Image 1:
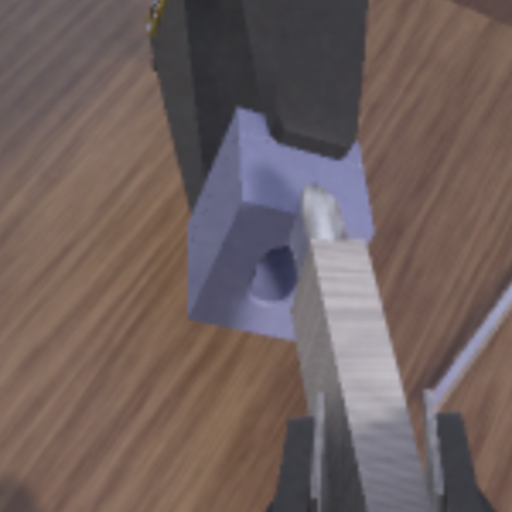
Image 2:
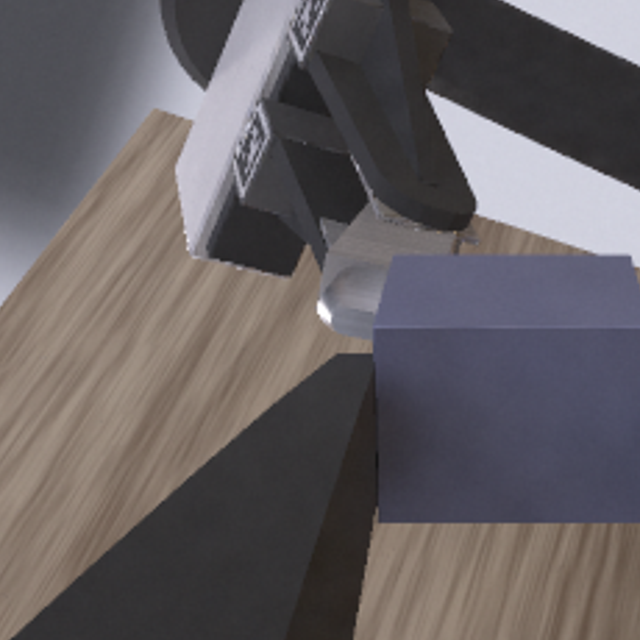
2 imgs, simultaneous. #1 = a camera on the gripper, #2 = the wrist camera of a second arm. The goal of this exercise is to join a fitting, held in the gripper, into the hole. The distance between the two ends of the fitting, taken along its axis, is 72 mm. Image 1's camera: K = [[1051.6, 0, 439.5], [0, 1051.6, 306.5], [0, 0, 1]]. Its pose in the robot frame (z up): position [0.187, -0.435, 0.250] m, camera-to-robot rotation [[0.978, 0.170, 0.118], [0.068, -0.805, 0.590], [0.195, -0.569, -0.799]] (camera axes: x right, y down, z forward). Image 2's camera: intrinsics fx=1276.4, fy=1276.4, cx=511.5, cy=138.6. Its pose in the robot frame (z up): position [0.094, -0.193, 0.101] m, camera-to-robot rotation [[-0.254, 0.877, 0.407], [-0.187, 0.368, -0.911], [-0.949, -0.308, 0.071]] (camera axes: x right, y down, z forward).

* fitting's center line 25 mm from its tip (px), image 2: (386, 277)

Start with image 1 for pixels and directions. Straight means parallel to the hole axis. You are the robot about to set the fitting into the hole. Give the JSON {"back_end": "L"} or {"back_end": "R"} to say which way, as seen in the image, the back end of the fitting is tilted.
{"back_end": "R"}

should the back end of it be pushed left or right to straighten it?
left
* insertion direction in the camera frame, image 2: [0.00, 0.22, -0.97]
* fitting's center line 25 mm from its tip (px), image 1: (337, 325)
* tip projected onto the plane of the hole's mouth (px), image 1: (309, 195)
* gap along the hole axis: 1.1 mm
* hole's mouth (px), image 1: (278, 277)
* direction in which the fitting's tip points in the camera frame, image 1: [-0.23, -0.77, 0.59]

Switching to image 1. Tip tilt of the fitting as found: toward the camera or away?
As found, the tip is tilted 4° toward the camera.

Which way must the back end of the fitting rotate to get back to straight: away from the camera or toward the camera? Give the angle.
Toward the camera, 4°
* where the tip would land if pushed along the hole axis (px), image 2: (358, 327)
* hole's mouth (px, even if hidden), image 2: (512, 341)

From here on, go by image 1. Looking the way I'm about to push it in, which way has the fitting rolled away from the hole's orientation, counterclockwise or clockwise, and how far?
Counterclockwise, 11°.

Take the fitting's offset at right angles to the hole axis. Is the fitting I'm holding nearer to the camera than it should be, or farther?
It's nearer than it should be.

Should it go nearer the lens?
No

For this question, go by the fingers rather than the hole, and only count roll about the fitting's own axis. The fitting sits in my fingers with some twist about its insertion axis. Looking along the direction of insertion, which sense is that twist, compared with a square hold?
Clockwise

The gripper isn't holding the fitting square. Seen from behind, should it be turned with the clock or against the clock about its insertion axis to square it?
It should be turned against the clock.
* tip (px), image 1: (310, 199)
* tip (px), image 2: (359, 324)
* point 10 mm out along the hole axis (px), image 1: (281, 321)

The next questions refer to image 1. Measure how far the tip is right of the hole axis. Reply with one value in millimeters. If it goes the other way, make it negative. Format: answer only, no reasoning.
6.2

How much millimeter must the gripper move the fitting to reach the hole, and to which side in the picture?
6.2 mm to the left
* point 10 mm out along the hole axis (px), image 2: (512, 313)
